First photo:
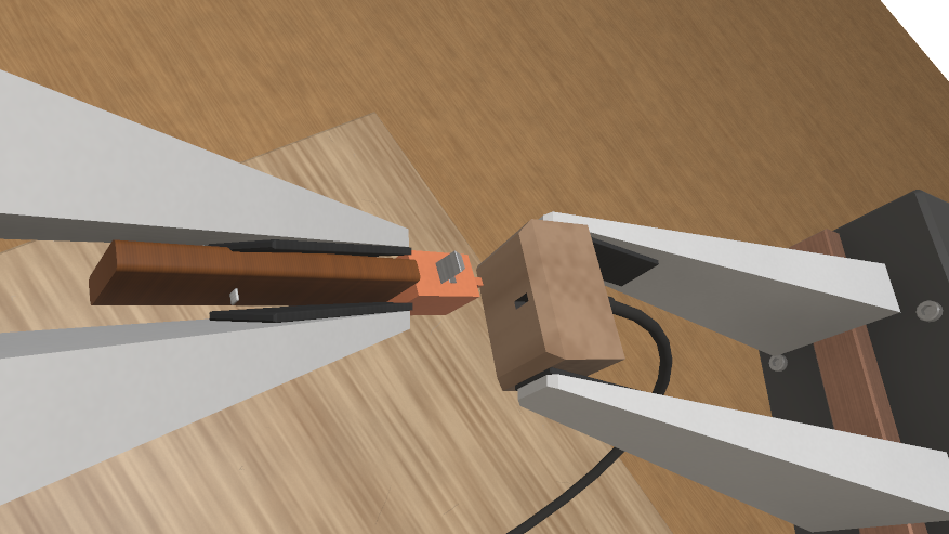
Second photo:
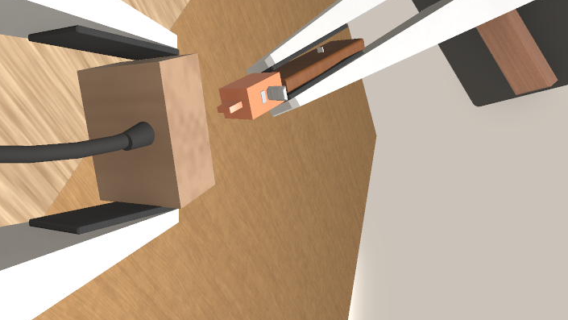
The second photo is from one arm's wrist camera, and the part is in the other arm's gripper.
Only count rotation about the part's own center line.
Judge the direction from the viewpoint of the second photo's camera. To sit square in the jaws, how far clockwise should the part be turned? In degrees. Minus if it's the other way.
-22
